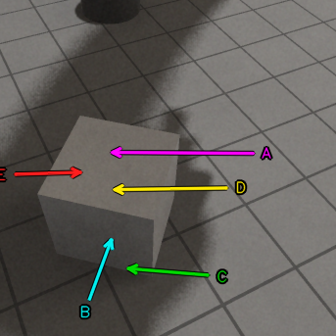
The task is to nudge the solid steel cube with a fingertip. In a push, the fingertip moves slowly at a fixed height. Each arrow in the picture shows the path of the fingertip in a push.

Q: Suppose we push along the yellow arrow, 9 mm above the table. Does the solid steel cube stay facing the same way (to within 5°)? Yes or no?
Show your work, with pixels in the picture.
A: The push goes from [226, 188] to [114, 189].
In the picture, it goes mostly left.
The center of mass is at [116, 196]. Projected to the push's height, it's at [117, 213].
The push's line passes above the center of mass.
Pushing left, above the center of mass, turns it counterclockwise.
Answer: No
